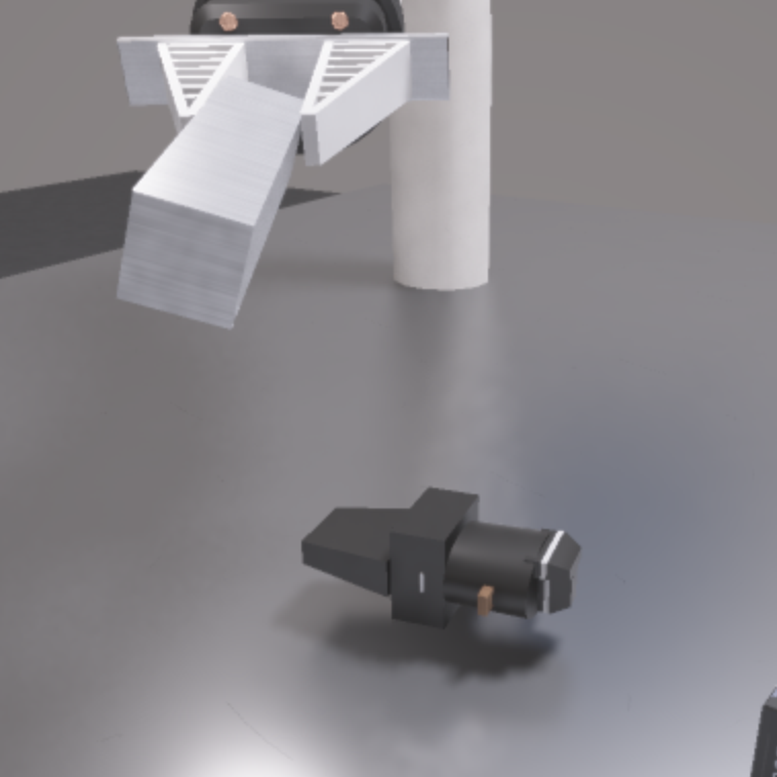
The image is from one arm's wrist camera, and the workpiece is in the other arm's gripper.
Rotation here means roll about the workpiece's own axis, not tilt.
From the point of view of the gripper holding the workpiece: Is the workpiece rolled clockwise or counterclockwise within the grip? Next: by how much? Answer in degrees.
19° counterclockwise

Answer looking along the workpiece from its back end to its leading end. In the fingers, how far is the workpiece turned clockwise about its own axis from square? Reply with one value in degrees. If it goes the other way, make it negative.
-19
